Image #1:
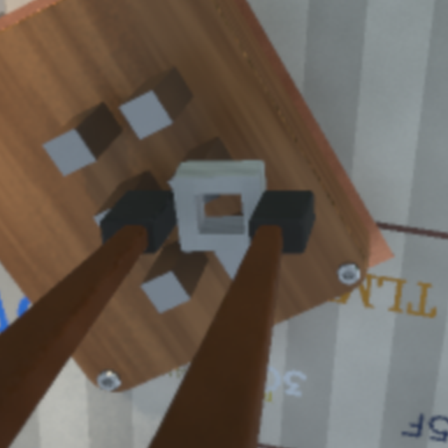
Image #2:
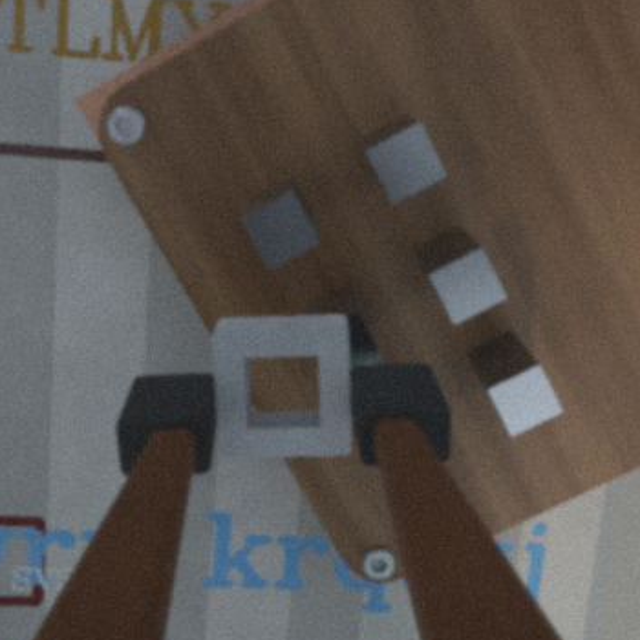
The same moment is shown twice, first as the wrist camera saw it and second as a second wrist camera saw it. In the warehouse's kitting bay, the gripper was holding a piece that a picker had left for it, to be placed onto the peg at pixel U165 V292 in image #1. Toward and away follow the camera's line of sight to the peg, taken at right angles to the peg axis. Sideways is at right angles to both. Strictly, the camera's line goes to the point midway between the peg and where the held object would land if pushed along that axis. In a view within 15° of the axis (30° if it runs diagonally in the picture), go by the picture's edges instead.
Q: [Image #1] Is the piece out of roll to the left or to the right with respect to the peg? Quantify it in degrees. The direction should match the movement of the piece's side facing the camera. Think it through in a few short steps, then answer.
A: Across its leading end, its midline runs from (184, 197) to (267, 195)
Matched to the peg, that would run from (190, 213) to (261, 180)
So it's rolled about 26° to the right
Final answer: 26° right

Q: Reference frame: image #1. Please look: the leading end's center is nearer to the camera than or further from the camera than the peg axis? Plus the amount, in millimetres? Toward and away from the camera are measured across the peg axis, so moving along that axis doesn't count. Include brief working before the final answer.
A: Leading end at (225, 196), peg at (165, 292)
Gap along the axis ≈ 7.0 mm
Pushed straight on, it lands at (232, 182)
Its miss has a component of 127.9 px nearer to the camera
Scale that way ≈ 3.99 px/mm
Offset = 127.9 / 3.99 = 32.1 mm
Final answer: 32.1 mm nearer

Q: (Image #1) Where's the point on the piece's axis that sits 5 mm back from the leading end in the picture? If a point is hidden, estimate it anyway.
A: (221, 209)

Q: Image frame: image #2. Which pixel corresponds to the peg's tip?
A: (406, 163)

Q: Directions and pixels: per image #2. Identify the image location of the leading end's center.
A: (284, 378)

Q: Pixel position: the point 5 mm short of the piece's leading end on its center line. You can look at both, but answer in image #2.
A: (283, 388)

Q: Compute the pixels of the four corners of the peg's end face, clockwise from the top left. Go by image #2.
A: (365, 151), (420, 121), (447, 176), (392, 204)

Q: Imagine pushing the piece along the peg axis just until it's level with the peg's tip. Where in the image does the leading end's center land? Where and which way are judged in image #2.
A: (285, 361)
